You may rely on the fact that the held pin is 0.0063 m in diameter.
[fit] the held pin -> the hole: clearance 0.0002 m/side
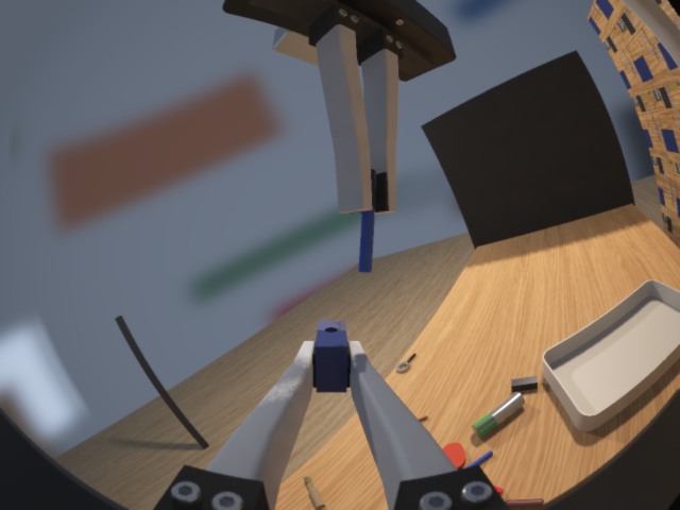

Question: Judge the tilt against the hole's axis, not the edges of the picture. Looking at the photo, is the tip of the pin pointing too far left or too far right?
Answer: It's pointing too far left.
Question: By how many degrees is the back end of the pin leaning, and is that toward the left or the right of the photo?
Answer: 3°, toward the right.
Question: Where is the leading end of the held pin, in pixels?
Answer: [364, 271]
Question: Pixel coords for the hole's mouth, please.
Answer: [331, 329]
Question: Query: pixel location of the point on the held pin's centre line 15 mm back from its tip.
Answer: [366, 240]
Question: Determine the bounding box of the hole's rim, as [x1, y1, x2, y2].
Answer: [324, 327, 337, 332]
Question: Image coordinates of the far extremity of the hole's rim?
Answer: [331, 327]
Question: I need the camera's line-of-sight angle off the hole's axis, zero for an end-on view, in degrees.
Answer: 68 deg
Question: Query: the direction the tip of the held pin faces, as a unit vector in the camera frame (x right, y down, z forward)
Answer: [-0.05, 1.00, 0.05]
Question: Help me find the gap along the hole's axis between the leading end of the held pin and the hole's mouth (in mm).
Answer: 29.5 mm
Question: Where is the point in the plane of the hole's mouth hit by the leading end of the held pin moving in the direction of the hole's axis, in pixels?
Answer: [363, 329]
